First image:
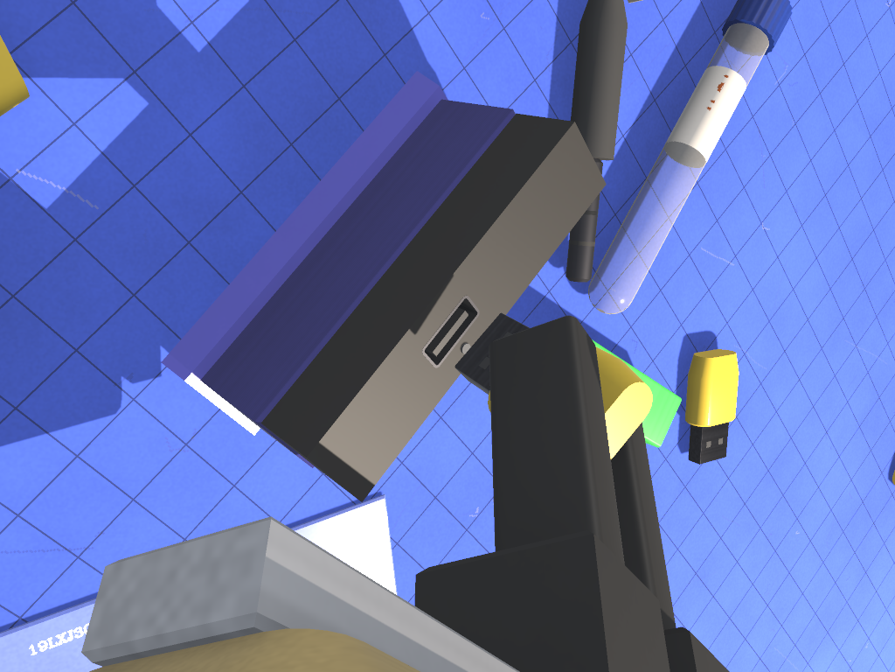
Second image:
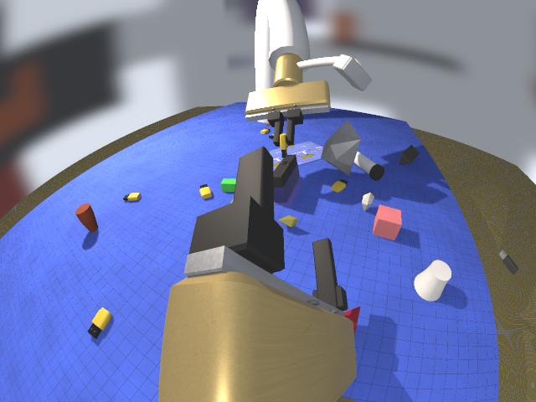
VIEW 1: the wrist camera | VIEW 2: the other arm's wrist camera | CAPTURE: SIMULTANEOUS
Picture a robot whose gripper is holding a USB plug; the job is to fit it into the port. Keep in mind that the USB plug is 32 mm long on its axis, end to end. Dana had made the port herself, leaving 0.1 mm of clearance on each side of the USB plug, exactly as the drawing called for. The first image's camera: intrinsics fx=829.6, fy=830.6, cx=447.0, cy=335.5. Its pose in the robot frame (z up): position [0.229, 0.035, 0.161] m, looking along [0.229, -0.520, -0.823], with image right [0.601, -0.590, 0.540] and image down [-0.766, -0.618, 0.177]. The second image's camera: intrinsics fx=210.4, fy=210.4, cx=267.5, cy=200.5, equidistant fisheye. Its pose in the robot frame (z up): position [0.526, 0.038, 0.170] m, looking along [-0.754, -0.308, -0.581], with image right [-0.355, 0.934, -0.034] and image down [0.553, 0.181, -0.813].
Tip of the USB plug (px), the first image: (484, 346)
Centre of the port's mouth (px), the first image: (451, 331)
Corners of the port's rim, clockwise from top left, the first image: (465, 297), (478, 313), (436, 366), (423, 350)
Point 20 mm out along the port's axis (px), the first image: (532, 367)
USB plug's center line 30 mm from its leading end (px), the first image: (604, 419)
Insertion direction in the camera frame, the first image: [-0.64, -0.29, 0.71]
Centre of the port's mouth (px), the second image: (284, 163)
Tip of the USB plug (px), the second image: (284, 156)
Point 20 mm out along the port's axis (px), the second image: (282, 150)
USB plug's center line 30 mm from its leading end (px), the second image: (283, 136)
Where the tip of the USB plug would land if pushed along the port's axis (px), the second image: (285, 163)
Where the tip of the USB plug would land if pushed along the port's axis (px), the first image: (446, 329)
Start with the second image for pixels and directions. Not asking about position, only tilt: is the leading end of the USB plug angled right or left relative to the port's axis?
Left
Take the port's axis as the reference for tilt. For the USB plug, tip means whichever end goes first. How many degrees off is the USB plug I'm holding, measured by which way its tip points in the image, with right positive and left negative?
-7.3°
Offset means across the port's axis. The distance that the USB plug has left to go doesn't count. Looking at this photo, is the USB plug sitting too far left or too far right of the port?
It's sitting too far right.
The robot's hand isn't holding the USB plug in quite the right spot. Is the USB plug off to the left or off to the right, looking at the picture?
It's off to the right.
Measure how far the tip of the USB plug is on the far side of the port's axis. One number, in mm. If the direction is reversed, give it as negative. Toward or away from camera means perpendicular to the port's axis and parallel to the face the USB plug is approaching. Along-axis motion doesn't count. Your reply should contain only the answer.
0.0
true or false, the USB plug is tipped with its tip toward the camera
true
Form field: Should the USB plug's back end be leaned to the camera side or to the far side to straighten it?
The back end should be leaned 4.6° to the camera side.
